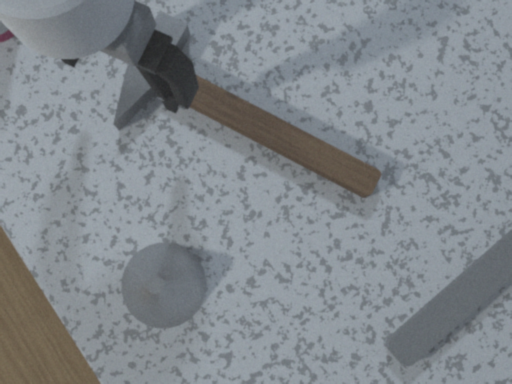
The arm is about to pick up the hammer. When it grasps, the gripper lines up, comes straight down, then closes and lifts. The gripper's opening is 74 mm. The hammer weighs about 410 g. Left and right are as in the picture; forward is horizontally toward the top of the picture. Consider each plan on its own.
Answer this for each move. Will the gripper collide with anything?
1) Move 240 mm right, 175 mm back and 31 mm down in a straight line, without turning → No.
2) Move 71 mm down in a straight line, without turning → Yes.
